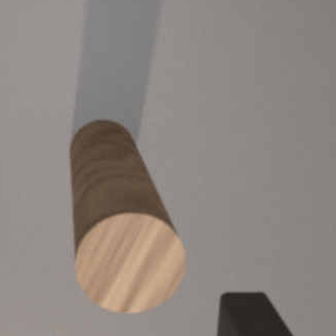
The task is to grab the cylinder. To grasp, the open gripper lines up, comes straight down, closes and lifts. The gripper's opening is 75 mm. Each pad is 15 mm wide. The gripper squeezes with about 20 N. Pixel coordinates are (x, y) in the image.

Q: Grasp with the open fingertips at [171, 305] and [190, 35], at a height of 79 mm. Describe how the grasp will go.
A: A finger catches its edge, and pushes it aside.
